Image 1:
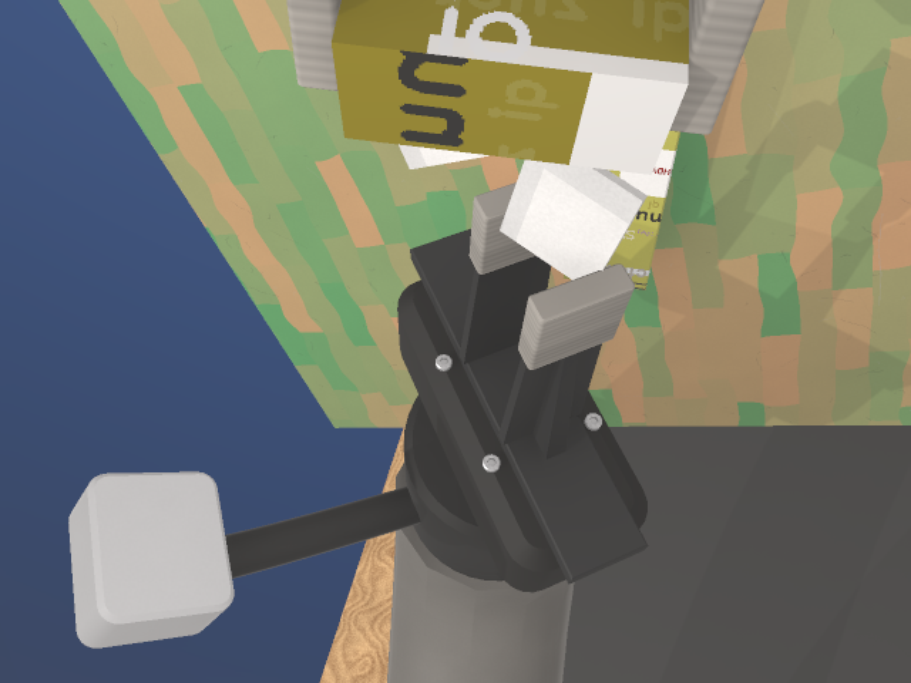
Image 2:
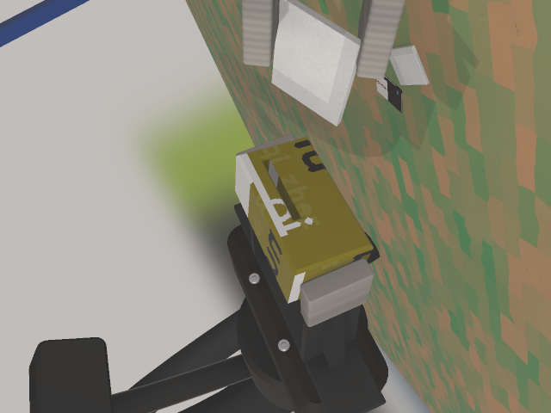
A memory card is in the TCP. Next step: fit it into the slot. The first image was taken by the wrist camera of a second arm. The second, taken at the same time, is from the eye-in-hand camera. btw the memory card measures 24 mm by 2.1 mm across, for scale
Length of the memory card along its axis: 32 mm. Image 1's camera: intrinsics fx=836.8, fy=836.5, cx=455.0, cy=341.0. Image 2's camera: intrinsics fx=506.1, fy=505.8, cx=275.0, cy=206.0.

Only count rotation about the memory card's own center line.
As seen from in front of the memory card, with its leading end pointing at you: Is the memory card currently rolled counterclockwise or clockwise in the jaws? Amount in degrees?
Counterclockwise, 31°

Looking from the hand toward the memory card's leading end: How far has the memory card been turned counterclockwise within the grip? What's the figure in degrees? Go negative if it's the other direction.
-31

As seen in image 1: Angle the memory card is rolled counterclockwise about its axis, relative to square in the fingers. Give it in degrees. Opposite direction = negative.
31
